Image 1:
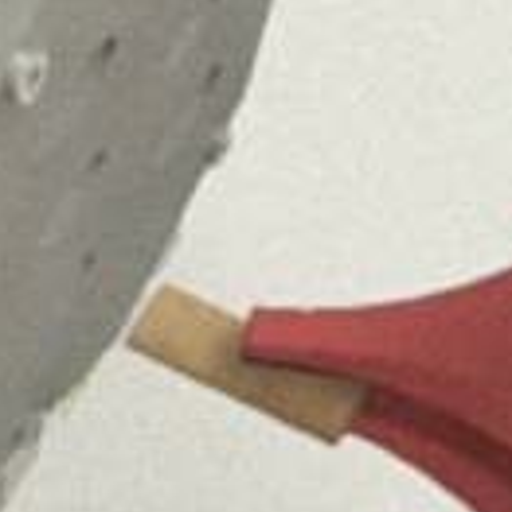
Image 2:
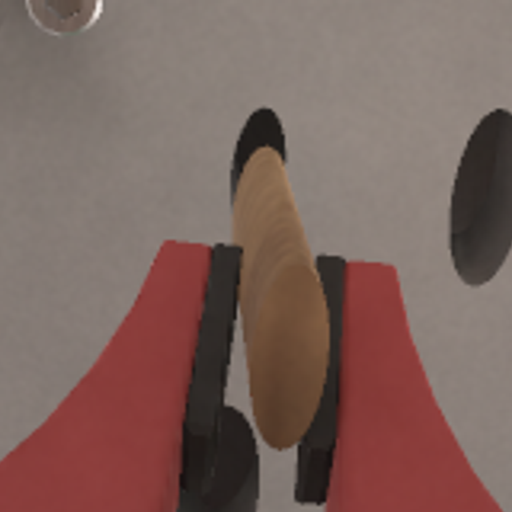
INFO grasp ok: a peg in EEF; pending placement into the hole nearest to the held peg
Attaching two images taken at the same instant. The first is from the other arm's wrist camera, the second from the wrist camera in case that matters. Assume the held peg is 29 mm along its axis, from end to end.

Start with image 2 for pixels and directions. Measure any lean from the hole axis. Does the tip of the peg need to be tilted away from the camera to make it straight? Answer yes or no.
no

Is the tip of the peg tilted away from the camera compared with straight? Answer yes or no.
yes

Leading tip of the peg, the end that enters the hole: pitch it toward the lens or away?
Toward the lens

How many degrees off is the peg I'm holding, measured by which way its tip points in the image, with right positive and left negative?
-4°

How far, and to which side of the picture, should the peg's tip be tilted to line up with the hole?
4° to the right

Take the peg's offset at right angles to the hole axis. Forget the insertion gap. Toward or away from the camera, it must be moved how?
Toward the camera
